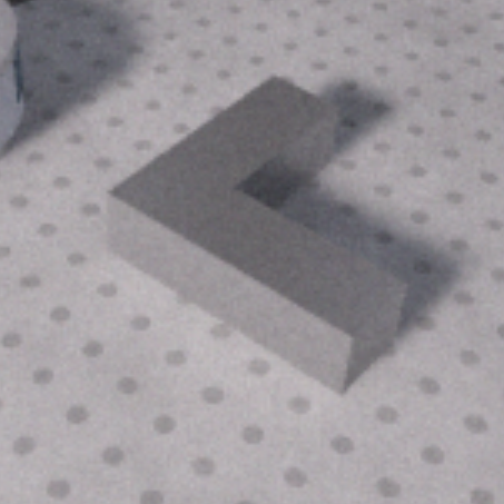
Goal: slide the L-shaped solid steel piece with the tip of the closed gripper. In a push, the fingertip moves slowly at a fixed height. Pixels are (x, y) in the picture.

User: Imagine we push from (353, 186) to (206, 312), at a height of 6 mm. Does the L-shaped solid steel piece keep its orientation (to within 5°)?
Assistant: No.
